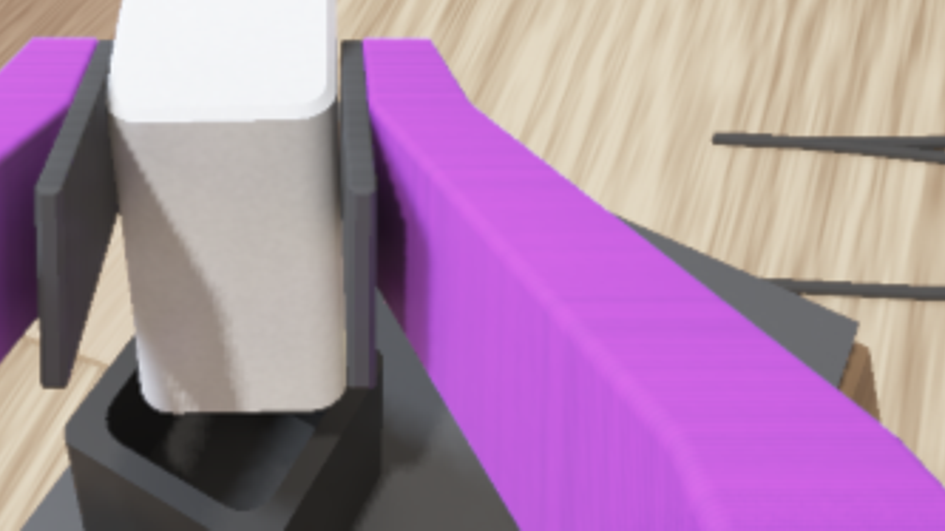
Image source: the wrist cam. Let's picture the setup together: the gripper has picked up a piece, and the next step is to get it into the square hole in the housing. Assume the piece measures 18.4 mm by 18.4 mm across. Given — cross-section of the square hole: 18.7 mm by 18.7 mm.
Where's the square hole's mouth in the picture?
(226, 394)
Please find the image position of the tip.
(247, 333)
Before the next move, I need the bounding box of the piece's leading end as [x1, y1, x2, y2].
[148, 263, 338, 411]
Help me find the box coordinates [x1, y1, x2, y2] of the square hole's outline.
[91, 281, 356, 524]
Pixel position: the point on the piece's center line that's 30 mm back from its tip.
(228, 83)
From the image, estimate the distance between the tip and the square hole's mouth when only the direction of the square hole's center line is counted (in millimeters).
10.6 mm
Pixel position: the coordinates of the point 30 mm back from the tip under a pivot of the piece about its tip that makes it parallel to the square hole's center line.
(231, 121)
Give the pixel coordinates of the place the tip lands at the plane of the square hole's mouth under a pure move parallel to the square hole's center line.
(252, 396)
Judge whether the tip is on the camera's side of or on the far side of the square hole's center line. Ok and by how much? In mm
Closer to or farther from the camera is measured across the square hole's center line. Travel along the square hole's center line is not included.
camera's side, 0.5 mm
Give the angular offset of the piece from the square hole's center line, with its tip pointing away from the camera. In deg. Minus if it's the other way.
-8
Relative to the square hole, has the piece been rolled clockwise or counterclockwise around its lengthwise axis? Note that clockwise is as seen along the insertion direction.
counterclockwise
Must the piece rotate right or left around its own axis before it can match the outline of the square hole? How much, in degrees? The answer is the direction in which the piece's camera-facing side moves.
left, 31°
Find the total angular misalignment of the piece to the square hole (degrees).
8°
